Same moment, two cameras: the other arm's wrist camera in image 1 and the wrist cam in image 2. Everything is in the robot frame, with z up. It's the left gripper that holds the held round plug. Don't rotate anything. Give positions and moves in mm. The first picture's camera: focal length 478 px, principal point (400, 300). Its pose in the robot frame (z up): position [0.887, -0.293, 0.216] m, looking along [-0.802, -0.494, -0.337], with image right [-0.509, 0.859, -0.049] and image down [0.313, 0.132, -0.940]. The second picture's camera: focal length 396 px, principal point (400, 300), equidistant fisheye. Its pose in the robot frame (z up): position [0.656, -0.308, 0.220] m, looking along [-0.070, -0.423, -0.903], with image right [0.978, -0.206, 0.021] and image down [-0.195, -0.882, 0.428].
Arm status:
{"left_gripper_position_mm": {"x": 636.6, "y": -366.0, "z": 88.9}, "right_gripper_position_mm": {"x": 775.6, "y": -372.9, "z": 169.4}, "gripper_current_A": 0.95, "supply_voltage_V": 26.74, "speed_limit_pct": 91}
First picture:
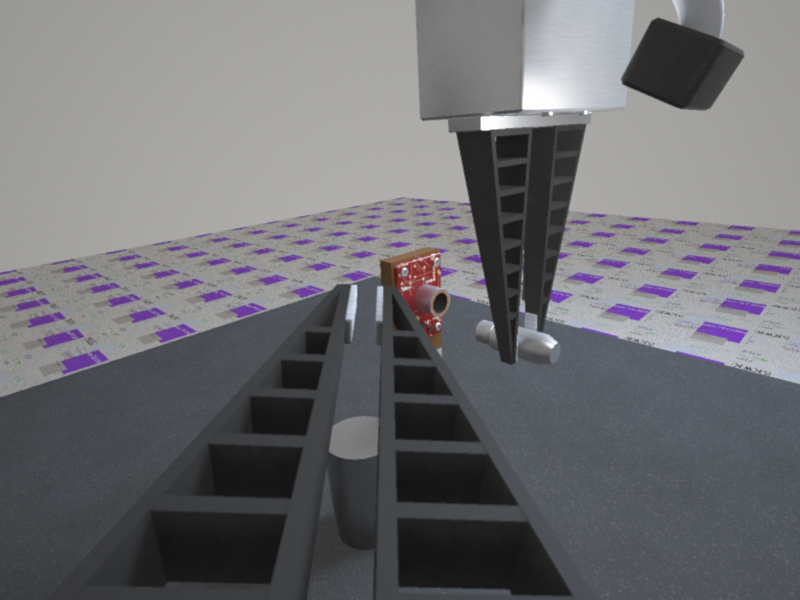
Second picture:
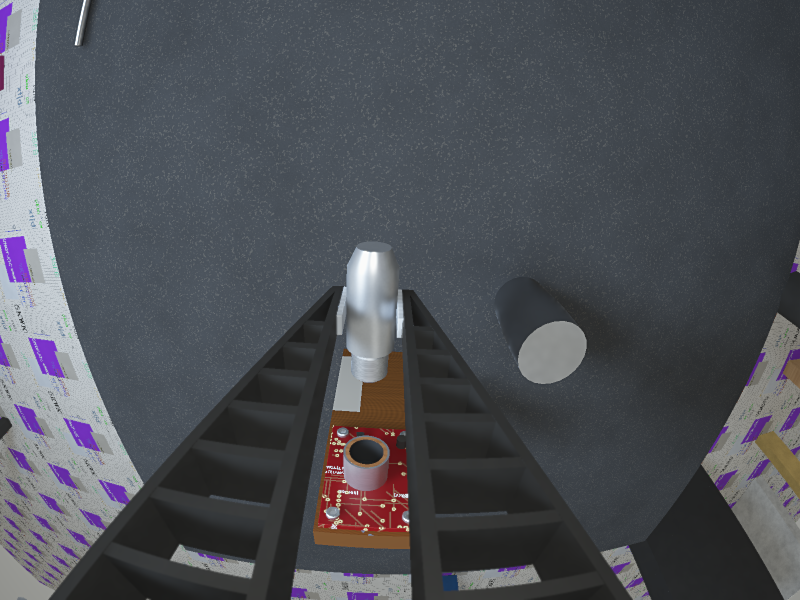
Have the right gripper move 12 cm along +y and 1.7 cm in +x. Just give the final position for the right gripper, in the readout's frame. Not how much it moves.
{"x": 792.6, "y": -252.9, "z": 169.4}

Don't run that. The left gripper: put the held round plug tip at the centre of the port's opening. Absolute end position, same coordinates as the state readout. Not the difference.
{"x": 627.8, "y": -397.0, "z": 99.5}
